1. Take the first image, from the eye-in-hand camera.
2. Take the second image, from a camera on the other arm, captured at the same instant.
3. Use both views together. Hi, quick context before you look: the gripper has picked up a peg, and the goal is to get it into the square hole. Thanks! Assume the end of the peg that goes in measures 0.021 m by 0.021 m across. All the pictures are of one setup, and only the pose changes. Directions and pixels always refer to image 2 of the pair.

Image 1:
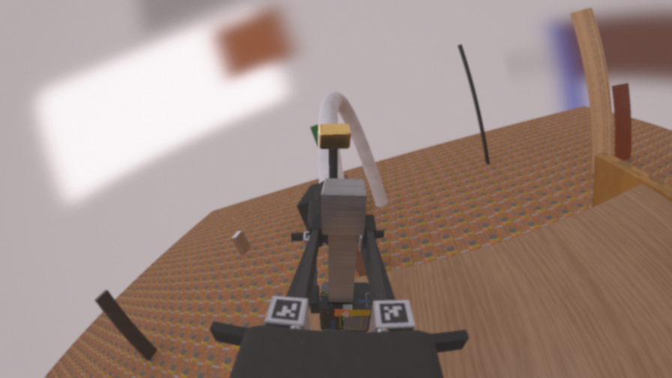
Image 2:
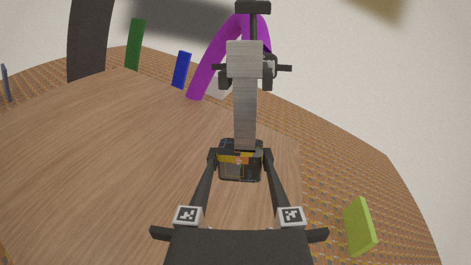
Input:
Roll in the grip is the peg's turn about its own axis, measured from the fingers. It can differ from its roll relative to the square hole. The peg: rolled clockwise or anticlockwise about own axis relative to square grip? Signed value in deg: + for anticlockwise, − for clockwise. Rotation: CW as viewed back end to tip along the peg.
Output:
0.0

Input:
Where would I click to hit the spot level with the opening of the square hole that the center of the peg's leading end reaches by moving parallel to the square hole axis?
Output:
(245, 146)

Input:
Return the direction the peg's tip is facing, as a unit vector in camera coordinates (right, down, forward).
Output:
[0.02, 0.89, 0.46]

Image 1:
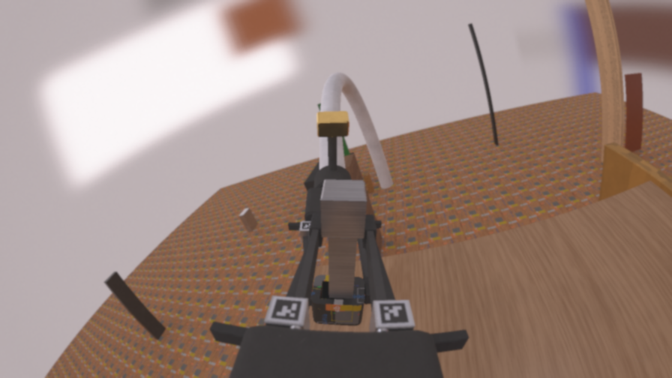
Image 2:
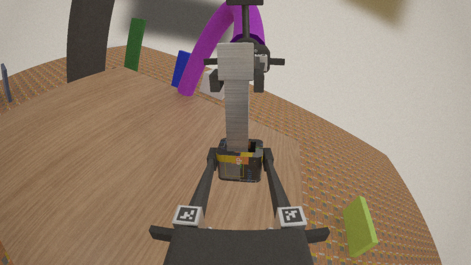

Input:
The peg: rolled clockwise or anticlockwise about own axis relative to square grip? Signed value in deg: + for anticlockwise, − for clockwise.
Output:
0.0

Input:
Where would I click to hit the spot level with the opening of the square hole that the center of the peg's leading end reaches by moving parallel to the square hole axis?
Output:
(238, 146)

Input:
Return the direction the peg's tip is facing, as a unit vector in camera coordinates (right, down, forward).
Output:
[0.02, 0.89, 0.46]
